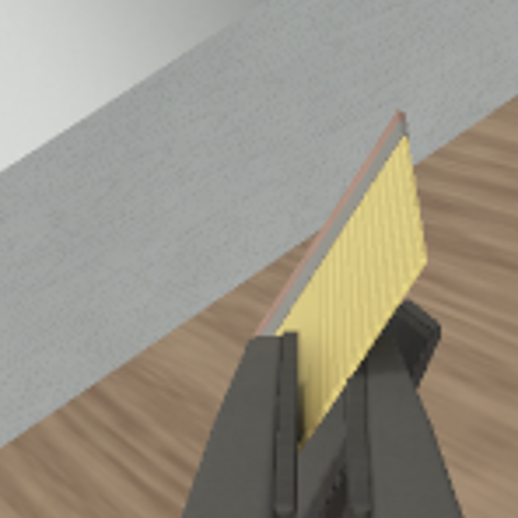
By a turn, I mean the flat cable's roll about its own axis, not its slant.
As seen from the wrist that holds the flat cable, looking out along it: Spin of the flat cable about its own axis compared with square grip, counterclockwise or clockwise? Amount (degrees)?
Clockwise, 32°
